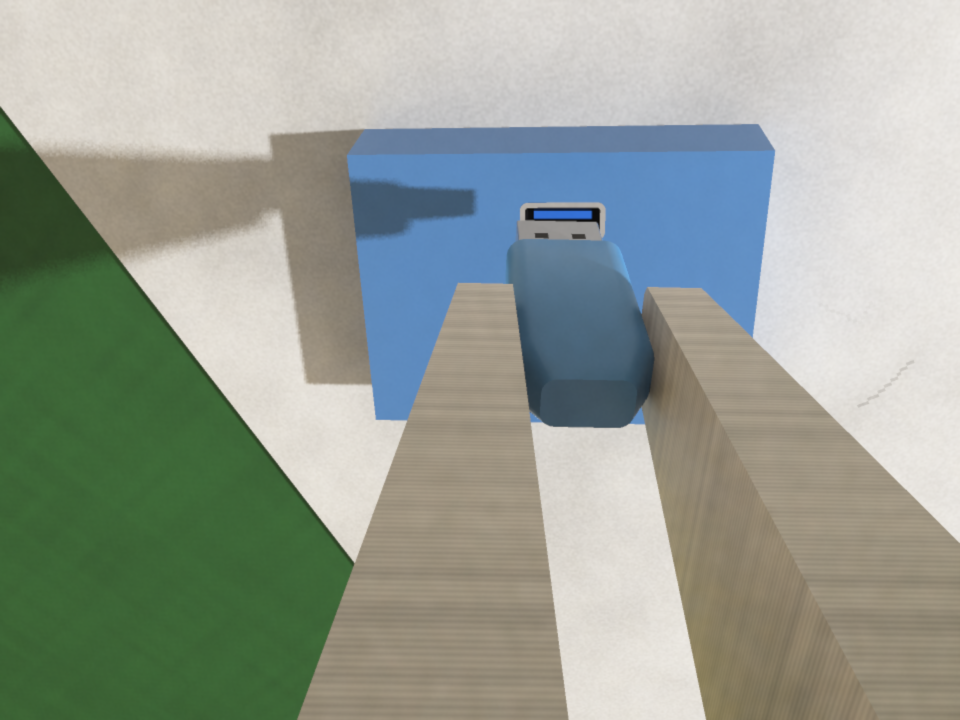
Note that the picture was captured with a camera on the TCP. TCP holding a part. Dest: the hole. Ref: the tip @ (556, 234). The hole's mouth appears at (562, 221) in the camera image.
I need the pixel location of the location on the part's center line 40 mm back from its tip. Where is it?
(583, 377)
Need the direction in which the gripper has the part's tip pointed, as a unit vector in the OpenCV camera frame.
[-0.01, -0.51, 0.86]
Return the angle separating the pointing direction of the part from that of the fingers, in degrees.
0°
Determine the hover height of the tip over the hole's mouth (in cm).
1.77 cm
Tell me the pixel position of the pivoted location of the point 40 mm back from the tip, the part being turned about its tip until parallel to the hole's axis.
(550, 369)
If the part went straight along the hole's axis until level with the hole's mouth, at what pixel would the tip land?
(557, 194)
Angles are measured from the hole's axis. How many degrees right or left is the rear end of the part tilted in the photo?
5° right.
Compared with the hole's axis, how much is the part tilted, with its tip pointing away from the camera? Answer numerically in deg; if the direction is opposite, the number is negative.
-1
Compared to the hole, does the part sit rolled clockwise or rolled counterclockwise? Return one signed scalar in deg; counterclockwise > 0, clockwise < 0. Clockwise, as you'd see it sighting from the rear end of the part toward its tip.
-4
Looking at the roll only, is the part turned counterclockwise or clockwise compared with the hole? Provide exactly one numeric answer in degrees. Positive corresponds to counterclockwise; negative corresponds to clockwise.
-4
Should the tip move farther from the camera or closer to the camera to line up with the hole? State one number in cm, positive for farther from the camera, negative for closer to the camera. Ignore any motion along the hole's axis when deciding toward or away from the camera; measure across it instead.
+0.47
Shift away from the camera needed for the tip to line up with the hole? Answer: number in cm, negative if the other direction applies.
+0.47
